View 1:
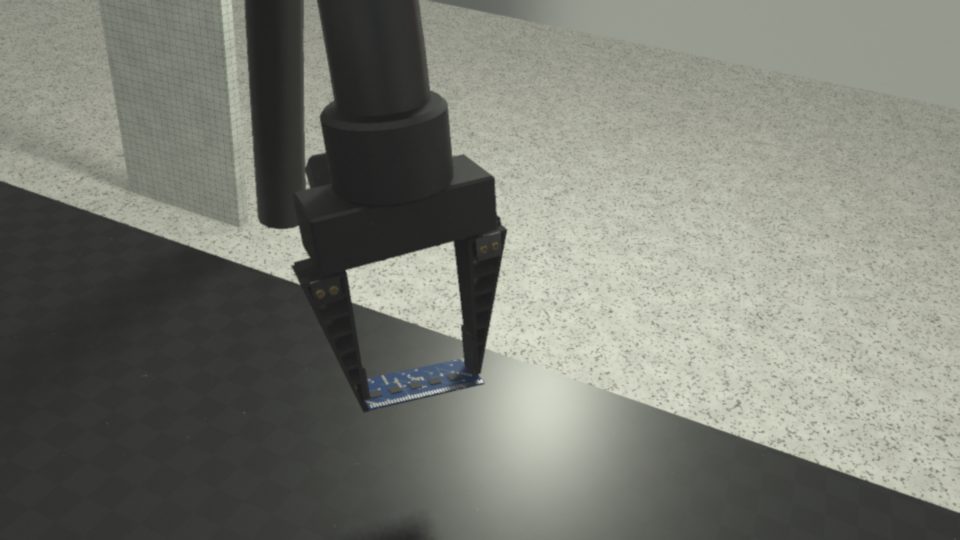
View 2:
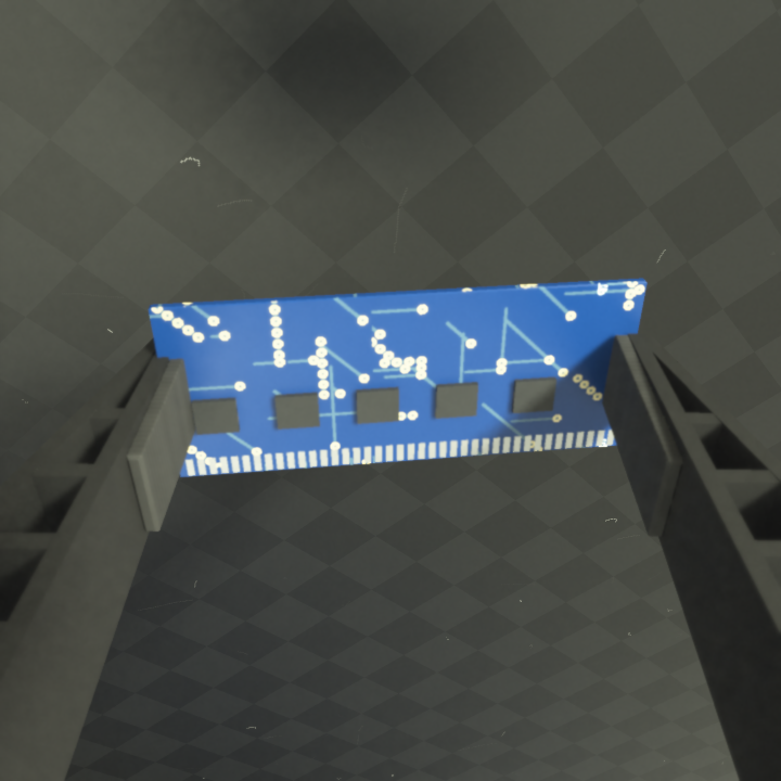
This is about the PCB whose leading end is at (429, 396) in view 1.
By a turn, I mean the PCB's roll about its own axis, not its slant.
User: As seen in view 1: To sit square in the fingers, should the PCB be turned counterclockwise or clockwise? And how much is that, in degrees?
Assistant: Counterclockwise, 7.2 degrees
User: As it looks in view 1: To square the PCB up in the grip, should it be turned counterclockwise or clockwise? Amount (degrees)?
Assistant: Counterclockwise, 7.2 degrees
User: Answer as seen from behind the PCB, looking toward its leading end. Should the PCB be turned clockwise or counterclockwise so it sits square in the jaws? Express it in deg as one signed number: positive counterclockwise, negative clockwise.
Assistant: -7.2
